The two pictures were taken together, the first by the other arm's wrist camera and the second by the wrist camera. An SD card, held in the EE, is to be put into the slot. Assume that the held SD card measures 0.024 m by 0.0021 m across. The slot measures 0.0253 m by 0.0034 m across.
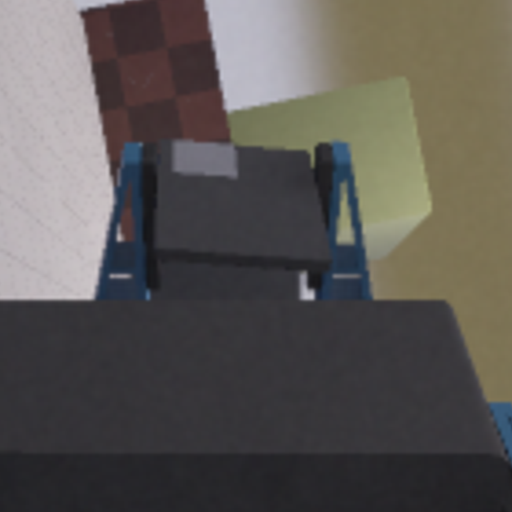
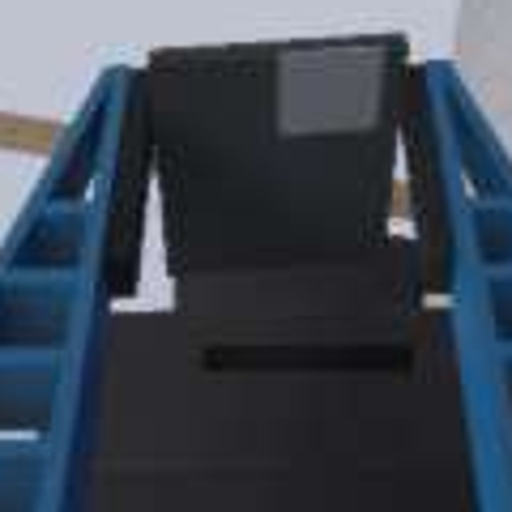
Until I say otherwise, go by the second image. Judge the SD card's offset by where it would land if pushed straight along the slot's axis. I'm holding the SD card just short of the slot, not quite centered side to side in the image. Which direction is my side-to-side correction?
Rightward.
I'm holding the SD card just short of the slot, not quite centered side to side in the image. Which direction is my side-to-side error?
Leftward.
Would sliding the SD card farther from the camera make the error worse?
Yes
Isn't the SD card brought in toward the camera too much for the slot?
No
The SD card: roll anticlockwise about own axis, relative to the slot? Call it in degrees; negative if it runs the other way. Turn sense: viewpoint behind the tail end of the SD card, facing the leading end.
6
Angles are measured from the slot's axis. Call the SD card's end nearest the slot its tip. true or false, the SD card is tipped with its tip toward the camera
true
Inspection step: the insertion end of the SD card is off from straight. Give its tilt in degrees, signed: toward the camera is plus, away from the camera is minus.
3°
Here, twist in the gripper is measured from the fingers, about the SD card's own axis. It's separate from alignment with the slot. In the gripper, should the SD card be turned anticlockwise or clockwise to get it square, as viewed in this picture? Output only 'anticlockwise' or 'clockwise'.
clockwise
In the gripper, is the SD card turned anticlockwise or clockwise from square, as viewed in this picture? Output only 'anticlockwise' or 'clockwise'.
anticlockwise
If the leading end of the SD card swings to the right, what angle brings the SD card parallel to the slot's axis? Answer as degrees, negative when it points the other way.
1
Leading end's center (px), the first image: [243, 260]
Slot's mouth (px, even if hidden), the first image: [214, 344]
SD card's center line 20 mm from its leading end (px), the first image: [236, 187]
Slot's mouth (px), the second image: [310, 357]
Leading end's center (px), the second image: [275, 262]
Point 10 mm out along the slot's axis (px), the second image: [311, 311]
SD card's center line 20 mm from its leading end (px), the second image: [277, 136]
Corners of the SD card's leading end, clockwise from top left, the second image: [165, 263], [381, 245], [384, 261], [166, 278]
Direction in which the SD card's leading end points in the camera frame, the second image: [0.00, 0.74, 0.67]
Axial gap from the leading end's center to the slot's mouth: 15.3 mm
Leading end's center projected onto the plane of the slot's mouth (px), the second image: [276, 336]
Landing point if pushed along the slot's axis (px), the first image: [246, 324]
